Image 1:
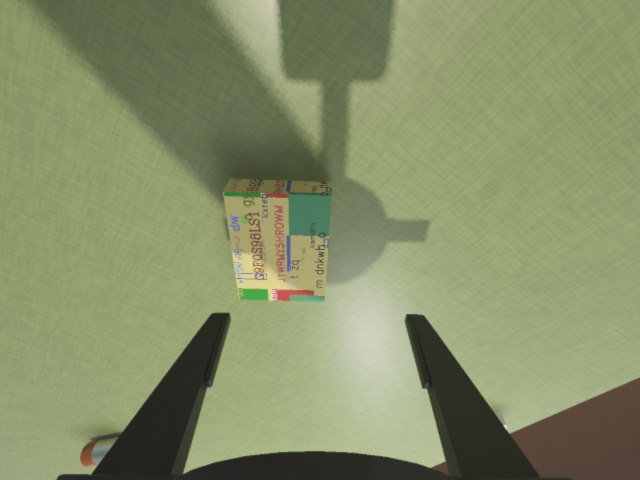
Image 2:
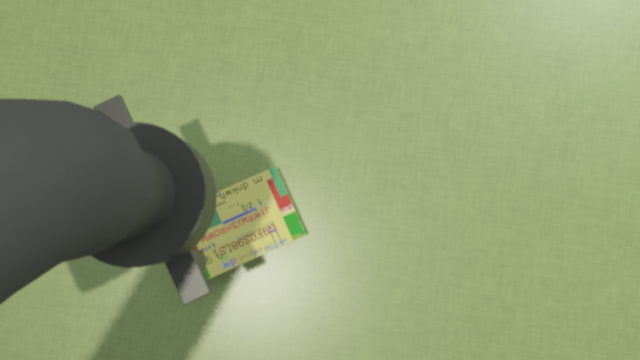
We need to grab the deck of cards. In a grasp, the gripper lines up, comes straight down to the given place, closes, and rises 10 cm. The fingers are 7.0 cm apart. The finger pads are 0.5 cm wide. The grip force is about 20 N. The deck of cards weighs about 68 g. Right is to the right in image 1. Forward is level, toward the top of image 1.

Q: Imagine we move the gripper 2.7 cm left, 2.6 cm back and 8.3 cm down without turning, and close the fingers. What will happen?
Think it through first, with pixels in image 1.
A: Open fingertips: (223, 244) and (330, 245)
Their height above the table: 0.7 cm
Way in: clear.
The fingers overlap it by 1.0 cm from their tips.
Width at the pads: 5.9 cm
Once gripped, the pads press on it head-on.
Weight: about 68 g
Center of mass: (281, 245), 0.2 cm horizontally from the middle of where it's gripped
The pads can hold that.
Answer: It's held firmly, and lifts cleanly.

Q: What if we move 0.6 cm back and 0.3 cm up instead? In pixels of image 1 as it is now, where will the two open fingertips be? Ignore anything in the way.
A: (231, 331) and (404, 332)

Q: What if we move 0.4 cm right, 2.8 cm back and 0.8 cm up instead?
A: (245, 374) and (407, 376)

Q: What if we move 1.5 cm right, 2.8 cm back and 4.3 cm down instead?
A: (282, 290) and (407, 291)
